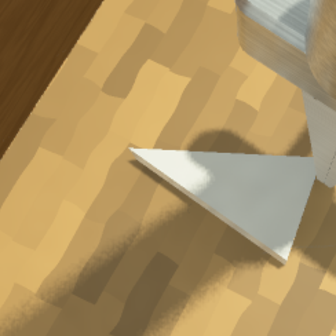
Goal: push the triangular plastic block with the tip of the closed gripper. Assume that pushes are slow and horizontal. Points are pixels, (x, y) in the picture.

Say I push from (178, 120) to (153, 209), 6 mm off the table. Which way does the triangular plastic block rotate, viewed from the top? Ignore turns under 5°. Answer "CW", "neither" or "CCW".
CCW
